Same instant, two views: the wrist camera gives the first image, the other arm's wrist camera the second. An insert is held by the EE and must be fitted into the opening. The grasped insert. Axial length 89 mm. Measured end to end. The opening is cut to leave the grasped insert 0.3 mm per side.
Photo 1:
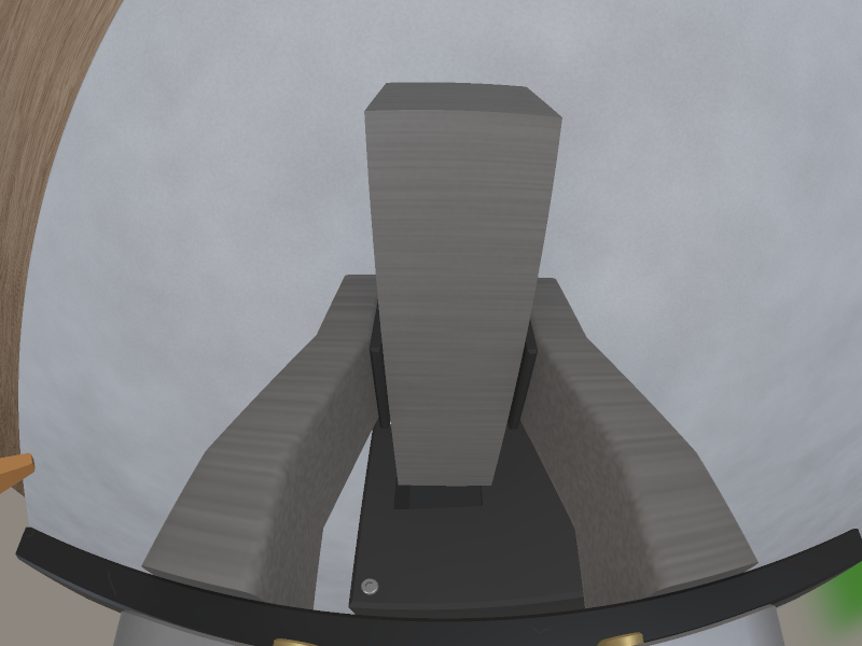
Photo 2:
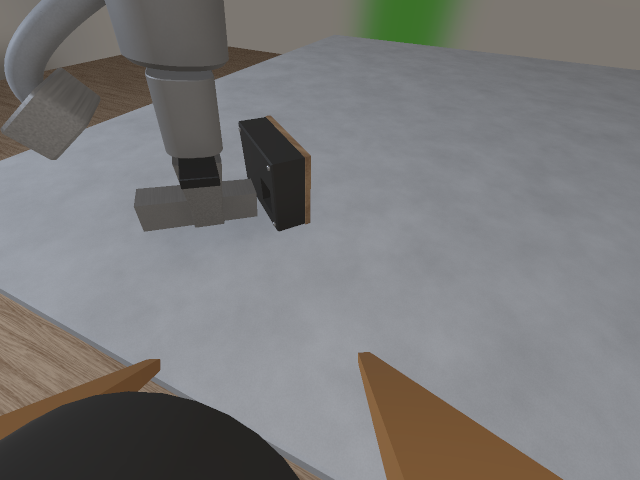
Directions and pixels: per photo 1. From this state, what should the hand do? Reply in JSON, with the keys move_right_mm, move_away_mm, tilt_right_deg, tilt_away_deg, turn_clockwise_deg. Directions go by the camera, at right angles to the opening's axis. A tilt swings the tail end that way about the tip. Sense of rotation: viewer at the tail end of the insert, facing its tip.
{"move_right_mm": -2.9, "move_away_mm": -0.7, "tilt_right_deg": -6, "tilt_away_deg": 6, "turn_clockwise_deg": 0}

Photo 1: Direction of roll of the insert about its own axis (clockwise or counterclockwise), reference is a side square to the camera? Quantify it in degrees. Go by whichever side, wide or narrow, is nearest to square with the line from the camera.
Counterclockwise, 3°
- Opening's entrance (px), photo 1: [438, 472]
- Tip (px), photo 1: [444, 447]
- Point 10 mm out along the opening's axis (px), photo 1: [434, 452]
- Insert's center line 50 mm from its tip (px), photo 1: [452, 303]
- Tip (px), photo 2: [254, 197]
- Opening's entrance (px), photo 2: [266, 195]
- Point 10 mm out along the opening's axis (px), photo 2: [255, 198]
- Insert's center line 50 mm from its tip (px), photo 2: [193, 204]
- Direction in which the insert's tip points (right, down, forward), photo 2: [0.92, -0.17, 0.34]
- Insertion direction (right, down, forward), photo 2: [0.89, -0.30, 0.35]
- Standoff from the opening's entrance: 10.5 mm
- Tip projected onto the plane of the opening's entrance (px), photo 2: [265, 194]
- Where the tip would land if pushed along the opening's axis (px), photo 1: [447, 468]
